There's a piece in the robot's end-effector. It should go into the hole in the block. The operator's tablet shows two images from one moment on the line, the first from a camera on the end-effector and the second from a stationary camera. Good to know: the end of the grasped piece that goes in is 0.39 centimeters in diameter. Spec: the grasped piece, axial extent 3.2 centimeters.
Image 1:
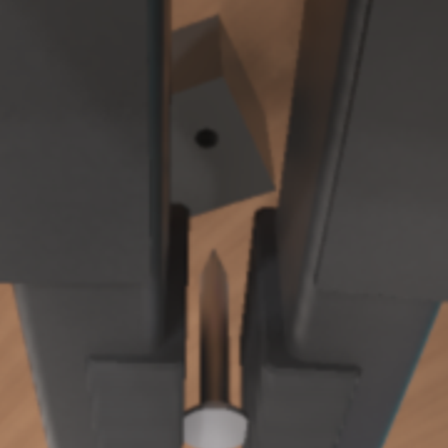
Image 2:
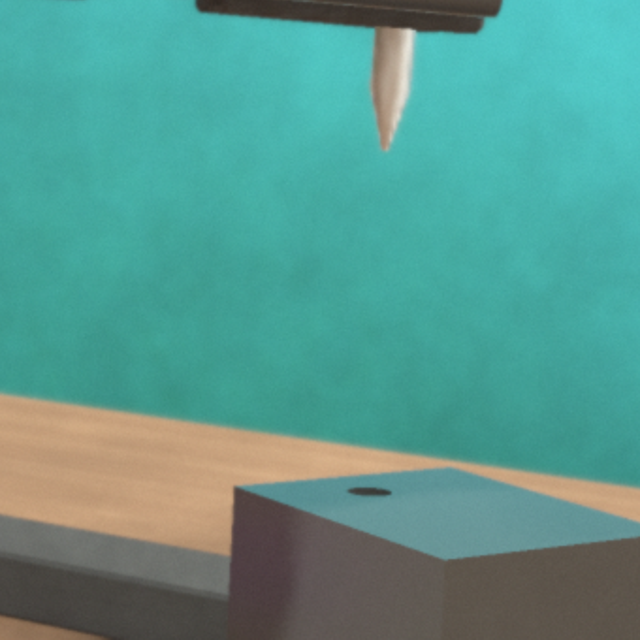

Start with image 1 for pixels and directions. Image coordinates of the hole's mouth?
x=206, y=138
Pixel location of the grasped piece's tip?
x=213, y=250
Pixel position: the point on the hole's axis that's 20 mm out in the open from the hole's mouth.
x=208, y=202
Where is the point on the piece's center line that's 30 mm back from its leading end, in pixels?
x=214, y=415
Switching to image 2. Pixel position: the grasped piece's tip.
x=384, y=150
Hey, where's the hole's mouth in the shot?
x=369, y=491
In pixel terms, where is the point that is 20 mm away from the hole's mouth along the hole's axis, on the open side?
x=379, y=281
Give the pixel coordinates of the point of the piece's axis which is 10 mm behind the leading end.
x=394, y=45
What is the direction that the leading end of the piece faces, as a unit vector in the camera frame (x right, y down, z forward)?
[-0.09, 1.00, 0.00]
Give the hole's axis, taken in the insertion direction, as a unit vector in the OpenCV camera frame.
[-0.05, 1.00, 0.00]
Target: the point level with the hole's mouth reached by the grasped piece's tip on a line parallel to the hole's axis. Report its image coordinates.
x=368, y=490
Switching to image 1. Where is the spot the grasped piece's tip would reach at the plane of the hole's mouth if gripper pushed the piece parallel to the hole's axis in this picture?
x=210, y=138
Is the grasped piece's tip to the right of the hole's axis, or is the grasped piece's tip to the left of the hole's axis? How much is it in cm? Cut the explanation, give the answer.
right, 0.1 cm
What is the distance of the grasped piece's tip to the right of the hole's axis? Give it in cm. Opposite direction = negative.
0.1
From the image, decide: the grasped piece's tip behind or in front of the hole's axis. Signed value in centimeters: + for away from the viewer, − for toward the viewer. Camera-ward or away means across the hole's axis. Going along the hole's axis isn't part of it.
0.0
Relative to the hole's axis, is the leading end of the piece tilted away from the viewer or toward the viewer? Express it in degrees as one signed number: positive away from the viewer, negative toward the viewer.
-2
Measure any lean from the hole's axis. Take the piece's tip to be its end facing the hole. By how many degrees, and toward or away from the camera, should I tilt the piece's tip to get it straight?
2 degrees, away from the camera.
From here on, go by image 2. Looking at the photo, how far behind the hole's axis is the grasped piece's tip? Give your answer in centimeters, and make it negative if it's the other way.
0.1
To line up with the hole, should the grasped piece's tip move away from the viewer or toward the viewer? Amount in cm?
toward, 0.1 cm
